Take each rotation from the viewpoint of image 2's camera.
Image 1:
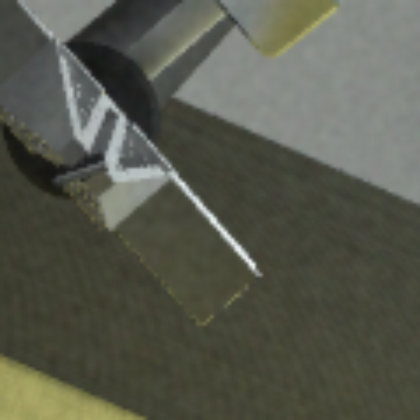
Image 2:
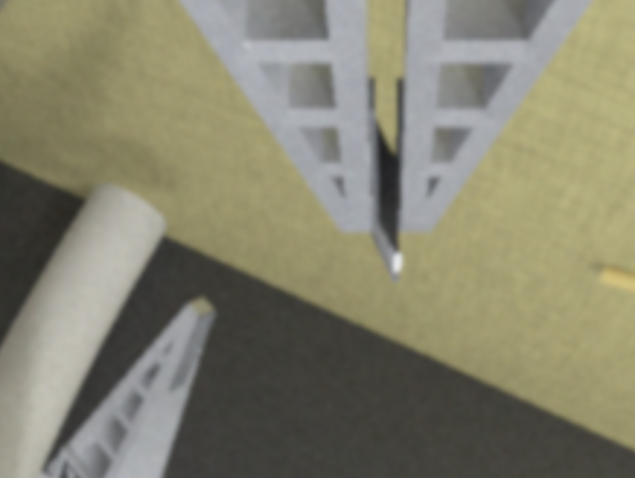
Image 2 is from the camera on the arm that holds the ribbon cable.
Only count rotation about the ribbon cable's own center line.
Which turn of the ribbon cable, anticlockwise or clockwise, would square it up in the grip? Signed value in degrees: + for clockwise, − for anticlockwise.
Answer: 23

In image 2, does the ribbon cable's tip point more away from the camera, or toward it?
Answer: Away
